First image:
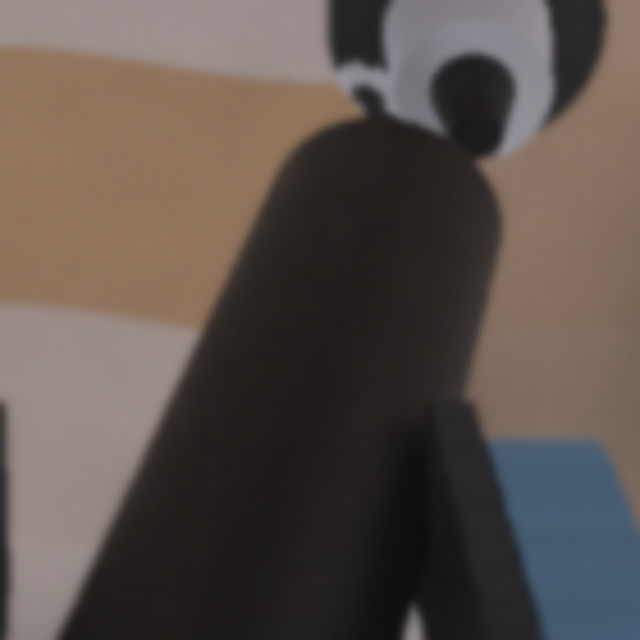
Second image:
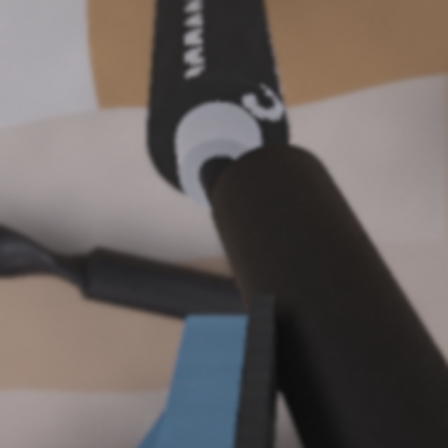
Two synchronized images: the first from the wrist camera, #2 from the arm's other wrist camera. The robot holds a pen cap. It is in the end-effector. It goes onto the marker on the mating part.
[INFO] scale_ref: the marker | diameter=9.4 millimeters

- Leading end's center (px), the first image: (384, 220)
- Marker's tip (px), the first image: (477, 135)
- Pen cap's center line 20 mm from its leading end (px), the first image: (305, 443)
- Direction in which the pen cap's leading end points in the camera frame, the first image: [0.29, -0.47, 0.84]
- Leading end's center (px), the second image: (271, 198)
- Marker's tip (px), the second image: (222, 200)
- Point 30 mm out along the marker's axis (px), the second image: (234, 398)
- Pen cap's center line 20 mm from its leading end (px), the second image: (333, 320)
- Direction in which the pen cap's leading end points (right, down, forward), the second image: [-0.29, -0.48, 0.83]
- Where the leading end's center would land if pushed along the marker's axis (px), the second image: (268, 174)
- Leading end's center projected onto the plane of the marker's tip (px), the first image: (383, 175)
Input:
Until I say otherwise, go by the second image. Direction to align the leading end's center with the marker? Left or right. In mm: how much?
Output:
Left, 4.8 mm
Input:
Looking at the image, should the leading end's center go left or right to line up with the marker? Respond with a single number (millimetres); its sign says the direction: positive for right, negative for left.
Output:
-4.8
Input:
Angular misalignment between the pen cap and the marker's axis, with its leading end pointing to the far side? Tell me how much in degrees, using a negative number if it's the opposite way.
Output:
-1
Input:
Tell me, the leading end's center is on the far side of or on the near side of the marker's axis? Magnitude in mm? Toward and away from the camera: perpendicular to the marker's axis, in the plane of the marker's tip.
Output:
Near side, 2.4 mm
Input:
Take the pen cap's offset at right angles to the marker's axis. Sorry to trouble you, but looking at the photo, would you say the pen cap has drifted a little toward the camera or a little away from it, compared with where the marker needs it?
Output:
toward
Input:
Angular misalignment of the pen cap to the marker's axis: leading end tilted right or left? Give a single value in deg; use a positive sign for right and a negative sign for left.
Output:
-10
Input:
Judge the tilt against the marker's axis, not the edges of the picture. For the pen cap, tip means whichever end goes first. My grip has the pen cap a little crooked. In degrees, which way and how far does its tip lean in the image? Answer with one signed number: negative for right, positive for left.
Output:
10°
